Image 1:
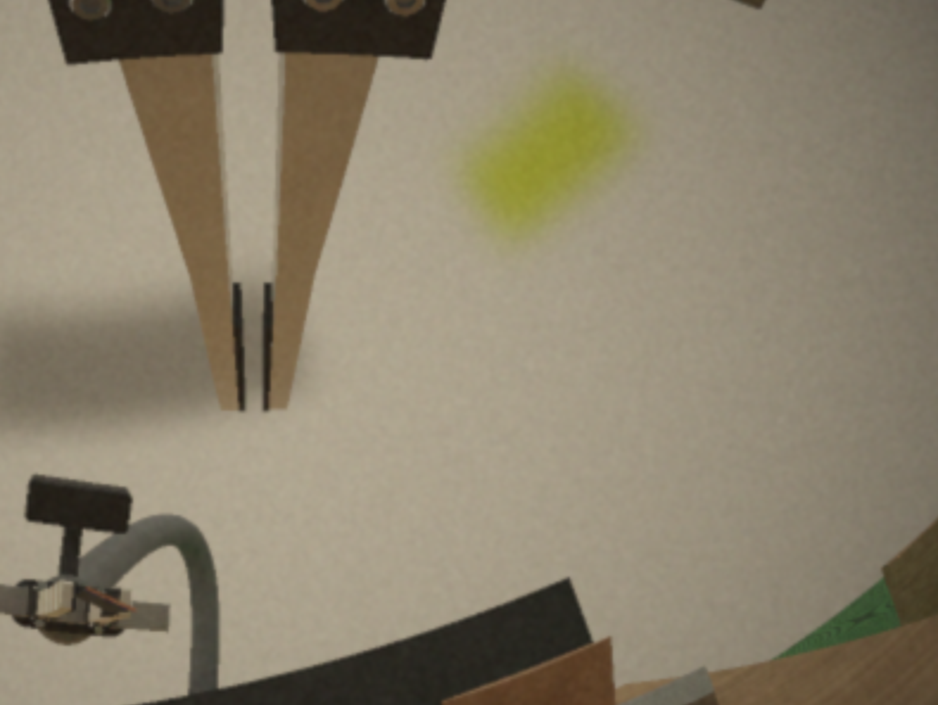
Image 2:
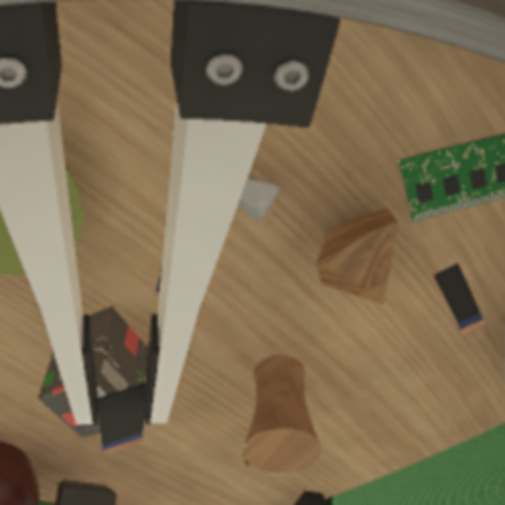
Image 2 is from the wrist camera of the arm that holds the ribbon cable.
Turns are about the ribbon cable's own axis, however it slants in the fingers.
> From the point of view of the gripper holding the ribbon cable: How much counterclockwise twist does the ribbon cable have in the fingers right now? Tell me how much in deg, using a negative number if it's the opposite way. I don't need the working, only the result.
+19
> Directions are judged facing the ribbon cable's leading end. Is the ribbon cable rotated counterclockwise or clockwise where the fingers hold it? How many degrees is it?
19 degrees clockwise
